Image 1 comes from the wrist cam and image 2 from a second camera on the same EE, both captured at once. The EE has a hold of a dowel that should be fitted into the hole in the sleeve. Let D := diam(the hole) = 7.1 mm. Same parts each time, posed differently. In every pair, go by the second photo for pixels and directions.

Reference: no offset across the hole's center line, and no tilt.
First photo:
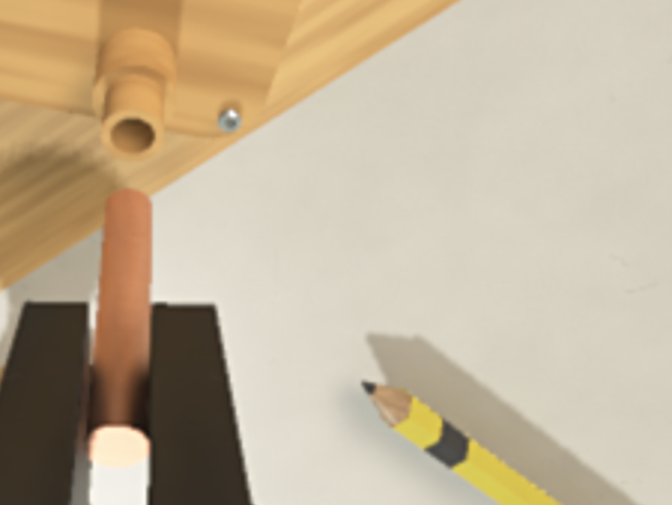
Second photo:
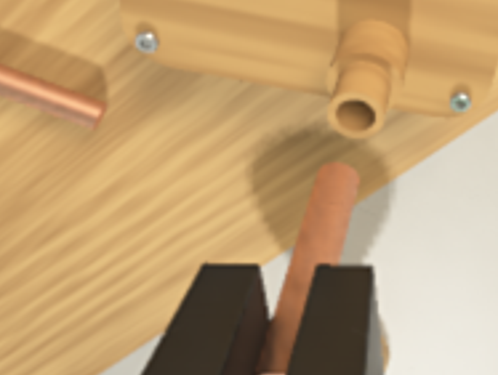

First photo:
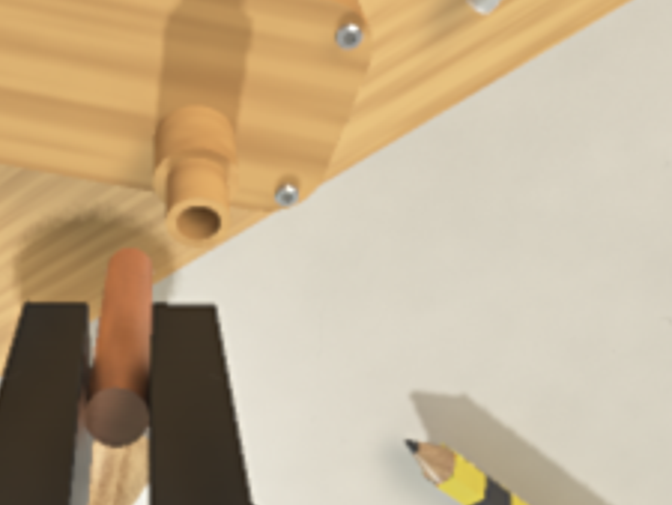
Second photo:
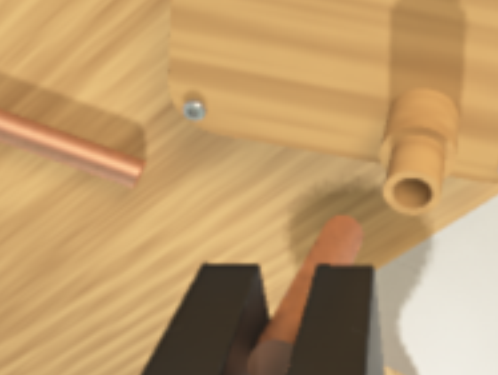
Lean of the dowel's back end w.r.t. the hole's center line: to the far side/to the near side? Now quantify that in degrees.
near side, 21°

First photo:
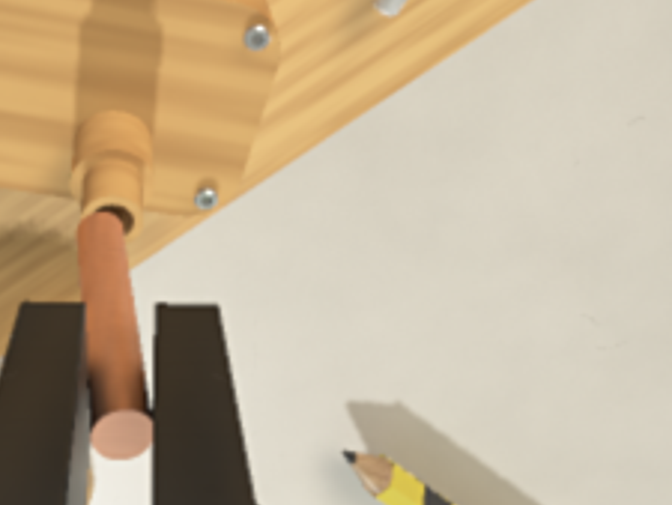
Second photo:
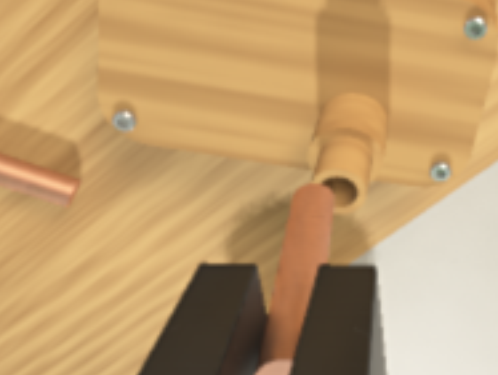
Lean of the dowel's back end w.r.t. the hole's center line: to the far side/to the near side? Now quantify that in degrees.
near side, 7°

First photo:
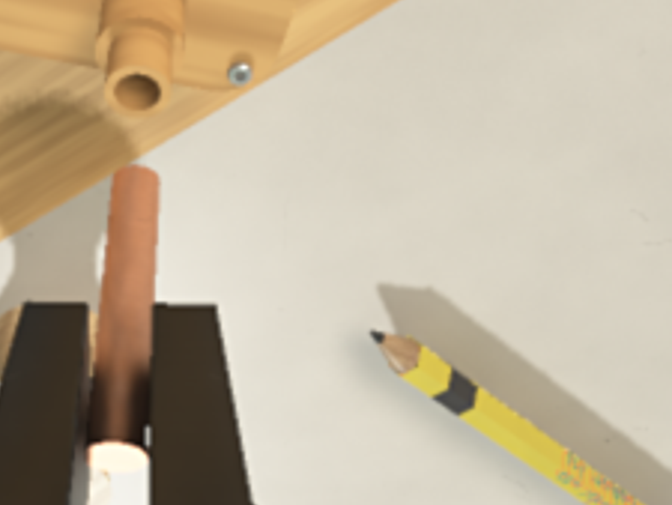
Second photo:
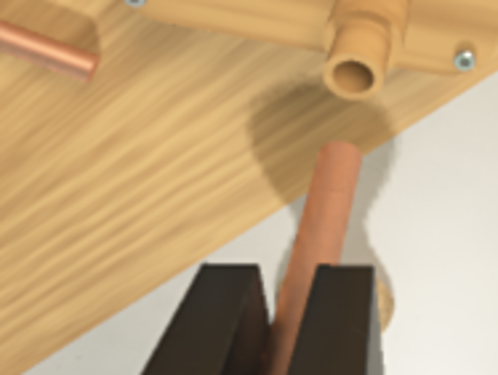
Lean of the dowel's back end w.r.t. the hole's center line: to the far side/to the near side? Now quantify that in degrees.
far side, 7°

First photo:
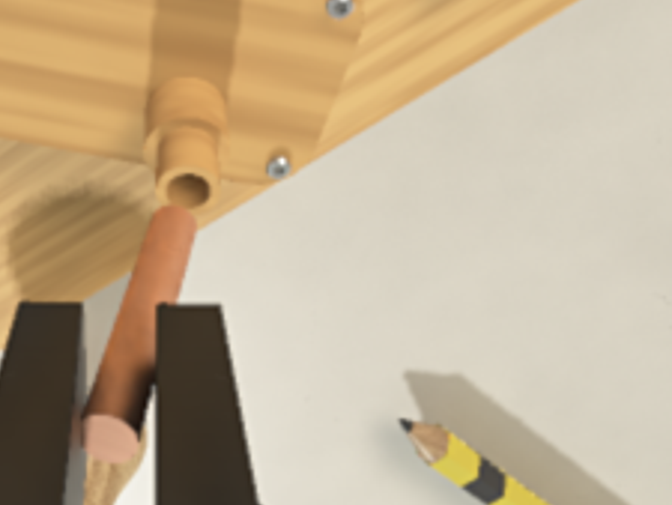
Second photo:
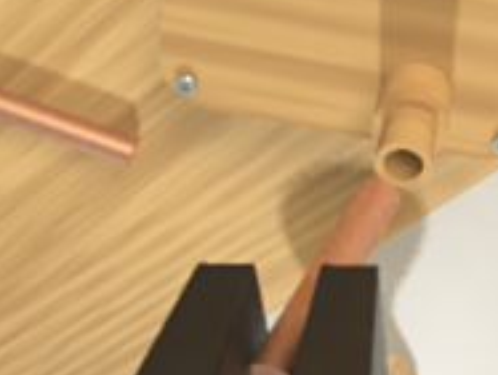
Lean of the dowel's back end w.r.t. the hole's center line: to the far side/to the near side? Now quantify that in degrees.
near side, 3°

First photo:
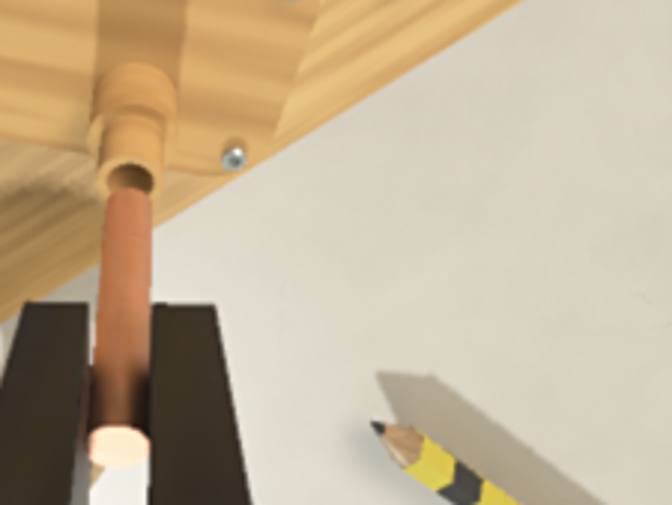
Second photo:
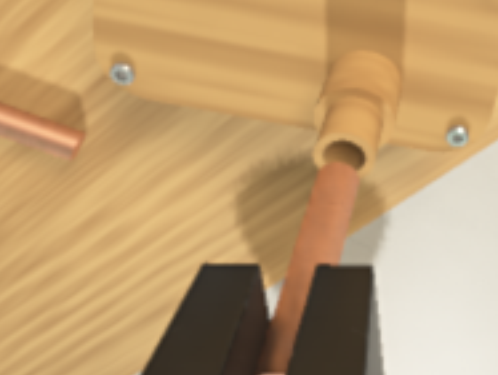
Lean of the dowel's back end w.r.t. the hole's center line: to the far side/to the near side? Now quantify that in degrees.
0°
